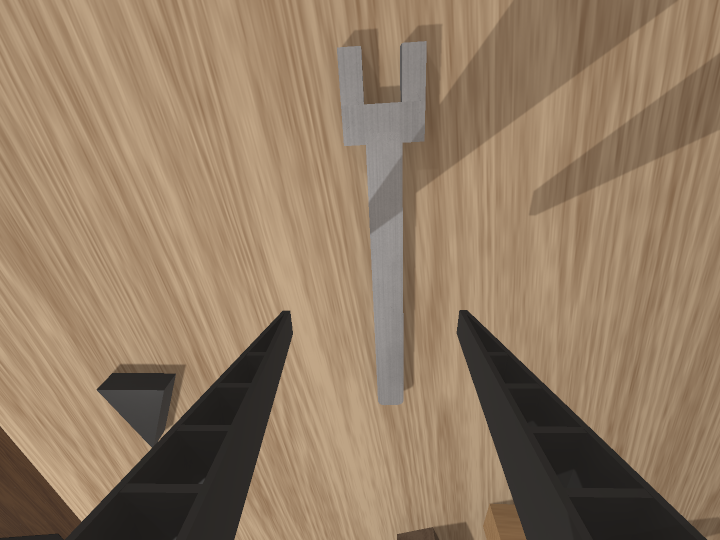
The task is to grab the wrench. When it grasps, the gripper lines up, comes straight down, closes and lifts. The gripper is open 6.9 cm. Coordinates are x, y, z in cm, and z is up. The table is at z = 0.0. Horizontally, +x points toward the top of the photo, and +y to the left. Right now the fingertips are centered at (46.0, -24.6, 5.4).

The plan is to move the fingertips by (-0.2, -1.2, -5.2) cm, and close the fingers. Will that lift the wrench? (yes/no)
yes

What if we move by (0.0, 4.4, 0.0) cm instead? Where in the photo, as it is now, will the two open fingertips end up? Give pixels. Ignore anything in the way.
(186, 321) and (350, 320)
